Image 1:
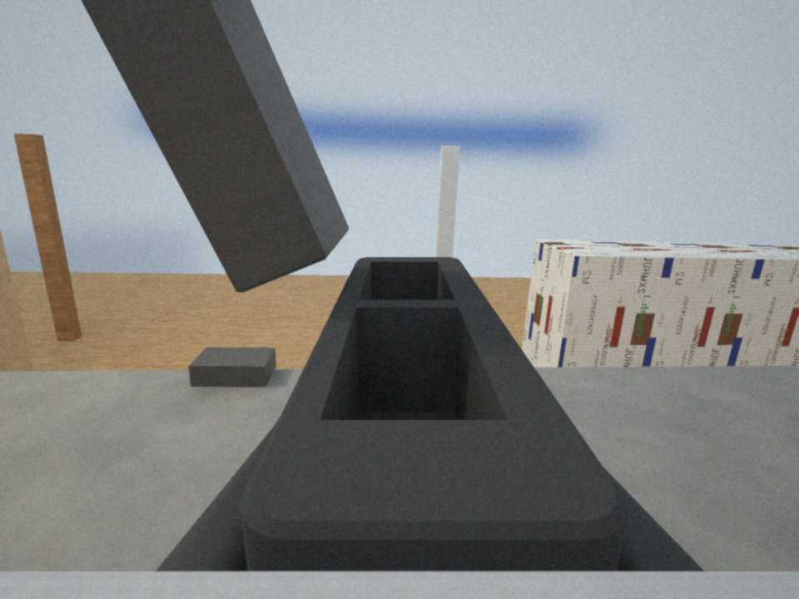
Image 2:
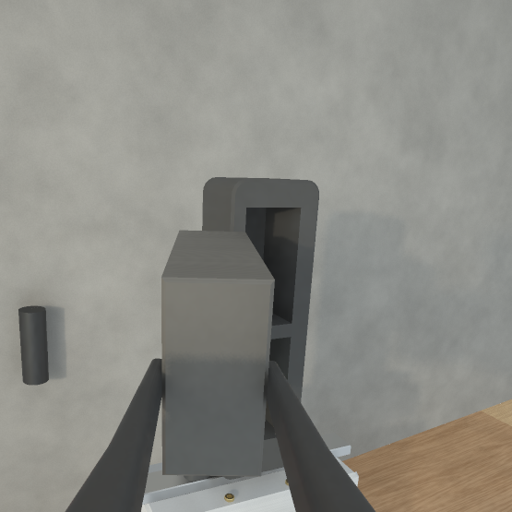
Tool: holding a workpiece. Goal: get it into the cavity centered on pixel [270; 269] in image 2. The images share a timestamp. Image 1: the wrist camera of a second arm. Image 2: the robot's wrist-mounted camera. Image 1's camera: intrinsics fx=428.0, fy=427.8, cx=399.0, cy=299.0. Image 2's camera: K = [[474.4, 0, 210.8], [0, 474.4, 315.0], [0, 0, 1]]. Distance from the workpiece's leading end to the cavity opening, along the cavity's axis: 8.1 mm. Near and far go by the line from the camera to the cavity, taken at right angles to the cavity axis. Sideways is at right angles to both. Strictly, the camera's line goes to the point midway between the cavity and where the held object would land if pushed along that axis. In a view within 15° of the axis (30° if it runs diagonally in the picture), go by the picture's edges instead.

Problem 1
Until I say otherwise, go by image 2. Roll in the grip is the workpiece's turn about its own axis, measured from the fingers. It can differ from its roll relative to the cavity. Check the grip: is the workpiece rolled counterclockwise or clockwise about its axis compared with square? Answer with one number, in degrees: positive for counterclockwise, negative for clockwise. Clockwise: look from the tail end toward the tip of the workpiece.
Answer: 0

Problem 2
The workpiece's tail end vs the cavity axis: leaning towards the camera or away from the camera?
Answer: Towards

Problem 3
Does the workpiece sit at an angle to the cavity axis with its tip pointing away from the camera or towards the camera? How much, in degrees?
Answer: Away, 19°

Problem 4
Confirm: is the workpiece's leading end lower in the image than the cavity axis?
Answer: Yes

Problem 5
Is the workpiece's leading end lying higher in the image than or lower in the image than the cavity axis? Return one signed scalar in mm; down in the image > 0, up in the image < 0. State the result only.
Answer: 20

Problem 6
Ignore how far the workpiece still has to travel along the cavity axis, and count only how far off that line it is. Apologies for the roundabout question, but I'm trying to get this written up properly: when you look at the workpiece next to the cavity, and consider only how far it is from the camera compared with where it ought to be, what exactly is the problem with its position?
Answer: It's too close to the camera
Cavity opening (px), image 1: [405, 277]
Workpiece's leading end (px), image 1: [303, 257]
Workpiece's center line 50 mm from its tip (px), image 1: [224, 88]
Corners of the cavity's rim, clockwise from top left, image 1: [370, 261], [438, 261], [455, 300], [358, 300]
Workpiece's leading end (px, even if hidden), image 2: [210, 295]
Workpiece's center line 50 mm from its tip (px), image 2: [212, 339]
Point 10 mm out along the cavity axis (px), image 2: [282, 273]
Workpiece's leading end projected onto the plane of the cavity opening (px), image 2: [202, 290]
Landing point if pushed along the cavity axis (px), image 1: [305, 282]

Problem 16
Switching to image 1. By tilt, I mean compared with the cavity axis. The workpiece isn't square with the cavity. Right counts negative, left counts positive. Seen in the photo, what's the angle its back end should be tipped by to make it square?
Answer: -22°

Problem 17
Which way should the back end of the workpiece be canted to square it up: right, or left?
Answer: It should be canted right.

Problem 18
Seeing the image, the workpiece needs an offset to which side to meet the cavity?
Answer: The right

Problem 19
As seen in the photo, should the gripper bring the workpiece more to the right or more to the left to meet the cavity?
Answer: It should bring it more to the right.
